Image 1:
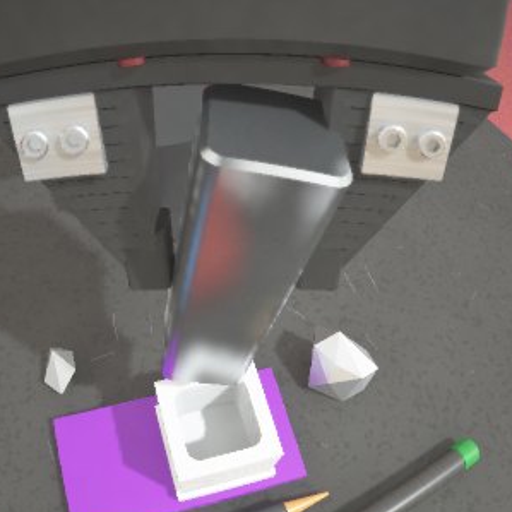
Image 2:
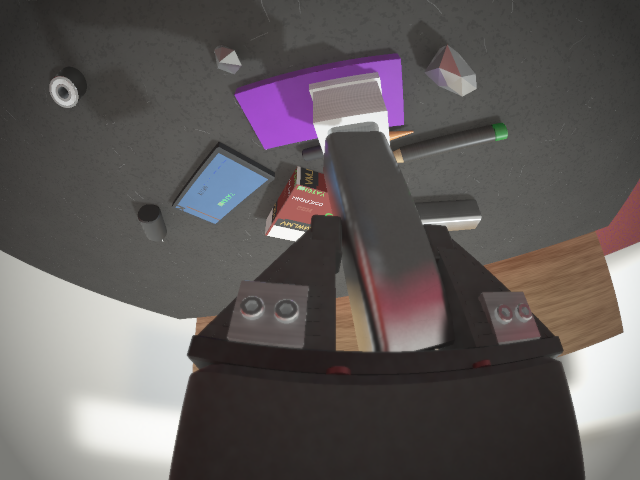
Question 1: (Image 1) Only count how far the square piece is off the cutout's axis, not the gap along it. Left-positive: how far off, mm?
6.9 mm

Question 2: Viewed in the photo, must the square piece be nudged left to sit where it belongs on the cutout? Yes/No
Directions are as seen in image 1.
No

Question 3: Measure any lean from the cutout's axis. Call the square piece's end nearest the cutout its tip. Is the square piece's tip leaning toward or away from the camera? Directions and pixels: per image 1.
It's leaning toward the camera.

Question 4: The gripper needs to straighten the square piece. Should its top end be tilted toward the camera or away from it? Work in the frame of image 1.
toward

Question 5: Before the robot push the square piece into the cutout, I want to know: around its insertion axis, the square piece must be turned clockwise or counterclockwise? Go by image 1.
Counterclockwise

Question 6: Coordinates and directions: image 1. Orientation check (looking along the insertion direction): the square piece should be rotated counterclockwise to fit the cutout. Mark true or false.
True

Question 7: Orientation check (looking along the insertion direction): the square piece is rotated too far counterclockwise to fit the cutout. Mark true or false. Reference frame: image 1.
False

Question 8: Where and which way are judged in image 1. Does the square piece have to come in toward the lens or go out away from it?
in

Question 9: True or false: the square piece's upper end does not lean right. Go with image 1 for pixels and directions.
false
